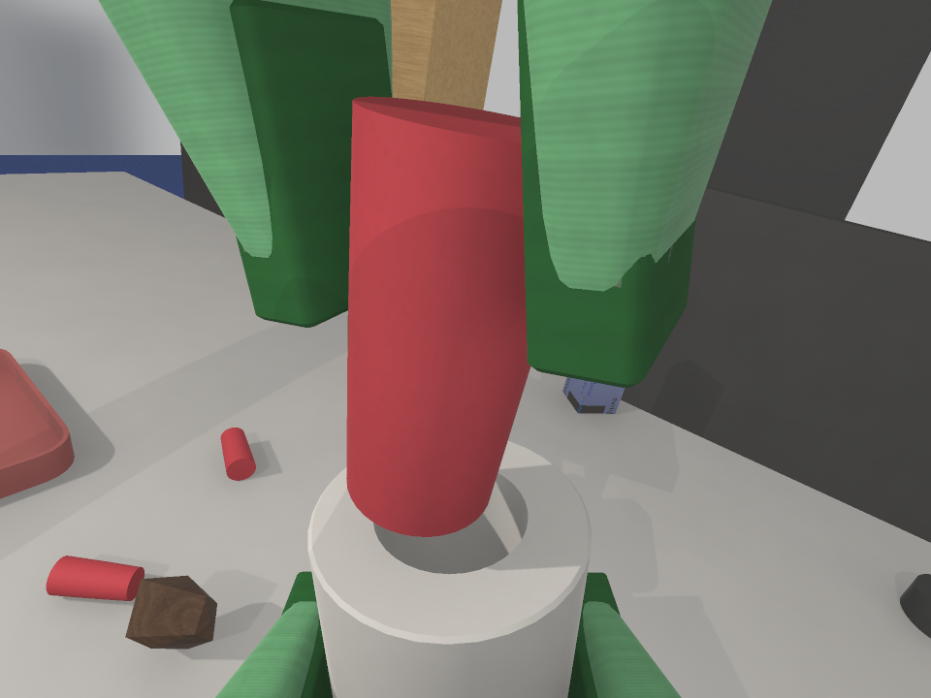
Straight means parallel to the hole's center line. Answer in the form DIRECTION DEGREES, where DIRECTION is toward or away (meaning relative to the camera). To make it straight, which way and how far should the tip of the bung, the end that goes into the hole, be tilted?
toward 4

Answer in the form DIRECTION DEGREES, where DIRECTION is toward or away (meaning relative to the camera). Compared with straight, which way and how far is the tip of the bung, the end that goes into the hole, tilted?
away 4

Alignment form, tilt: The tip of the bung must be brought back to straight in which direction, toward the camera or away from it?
The tip must be brought back 4° toward the camera.

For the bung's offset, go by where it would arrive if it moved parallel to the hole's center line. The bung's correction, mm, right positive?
3 mm

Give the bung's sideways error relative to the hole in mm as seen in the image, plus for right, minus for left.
-3 mm

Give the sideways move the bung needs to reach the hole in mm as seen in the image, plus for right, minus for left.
+3 mm

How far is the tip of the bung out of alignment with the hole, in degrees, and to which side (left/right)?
8 degrees, left

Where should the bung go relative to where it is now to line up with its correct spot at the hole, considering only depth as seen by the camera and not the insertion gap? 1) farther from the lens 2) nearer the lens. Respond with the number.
1

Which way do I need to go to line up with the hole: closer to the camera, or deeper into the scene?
Deeper into the scene.
